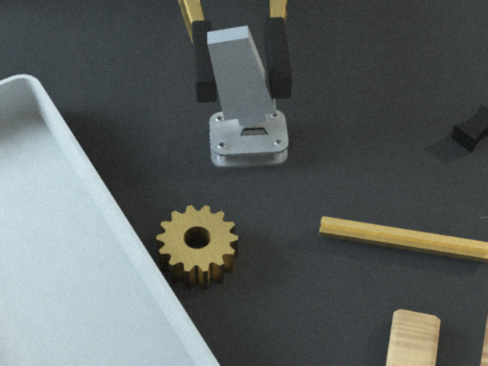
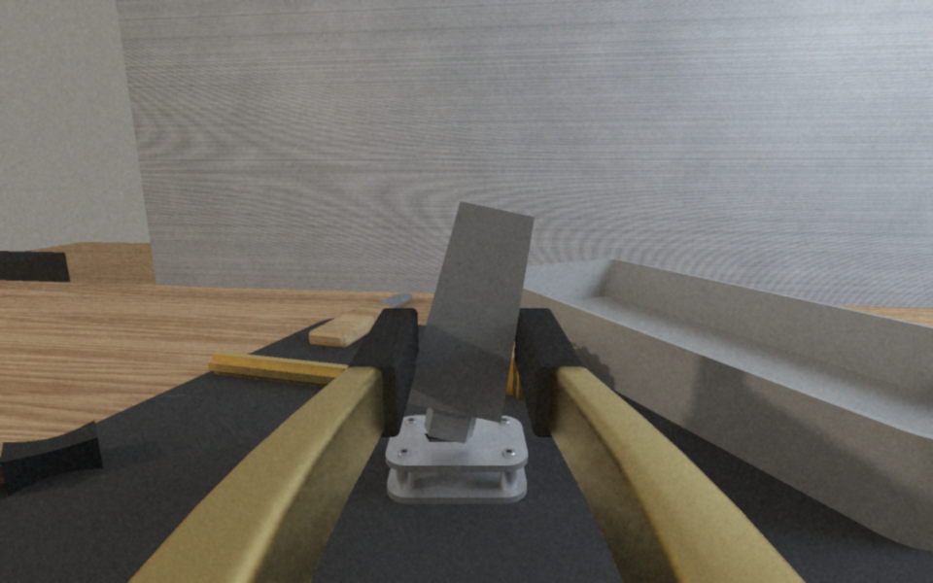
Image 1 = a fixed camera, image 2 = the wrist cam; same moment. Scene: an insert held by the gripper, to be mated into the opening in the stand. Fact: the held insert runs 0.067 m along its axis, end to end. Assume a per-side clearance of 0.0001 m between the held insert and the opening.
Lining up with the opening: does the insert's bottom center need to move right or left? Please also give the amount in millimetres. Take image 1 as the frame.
Right, 0.5 mm
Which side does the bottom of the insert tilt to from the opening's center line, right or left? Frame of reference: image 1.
Right
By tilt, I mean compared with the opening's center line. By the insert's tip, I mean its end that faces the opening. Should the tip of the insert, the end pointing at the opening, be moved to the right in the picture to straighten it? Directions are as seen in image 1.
No
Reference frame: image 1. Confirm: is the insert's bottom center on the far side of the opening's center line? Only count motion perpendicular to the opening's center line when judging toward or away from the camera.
Yes
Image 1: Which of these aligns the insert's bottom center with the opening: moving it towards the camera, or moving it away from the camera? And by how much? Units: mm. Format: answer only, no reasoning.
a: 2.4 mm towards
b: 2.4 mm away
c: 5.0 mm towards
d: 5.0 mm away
c
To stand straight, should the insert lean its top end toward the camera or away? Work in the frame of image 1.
away
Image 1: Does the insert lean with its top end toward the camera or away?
toward
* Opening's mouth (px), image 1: [253, 131]
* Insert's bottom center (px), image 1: [253, 120]
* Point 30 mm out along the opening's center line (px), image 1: [254, 93]
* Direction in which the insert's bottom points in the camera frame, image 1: [0.19, 0.56, 0.81]
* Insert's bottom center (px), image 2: [447, 436]
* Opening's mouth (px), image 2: [448, 437]
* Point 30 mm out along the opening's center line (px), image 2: [447, 343]
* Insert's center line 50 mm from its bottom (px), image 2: [483, 270]
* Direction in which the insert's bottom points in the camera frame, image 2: [-0.21, 0.96, 0.19]
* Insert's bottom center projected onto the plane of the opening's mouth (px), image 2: [447, 446]
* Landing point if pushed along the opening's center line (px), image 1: [253, 124]
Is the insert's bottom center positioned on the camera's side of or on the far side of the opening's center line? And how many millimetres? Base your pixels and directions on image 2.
Camera's side, 5.1 mm
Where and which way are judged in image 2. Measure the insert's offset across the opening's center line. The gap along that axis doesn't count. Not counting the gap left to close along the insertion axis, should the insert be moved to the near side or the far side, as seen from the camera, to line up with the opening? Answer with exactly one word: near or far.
far
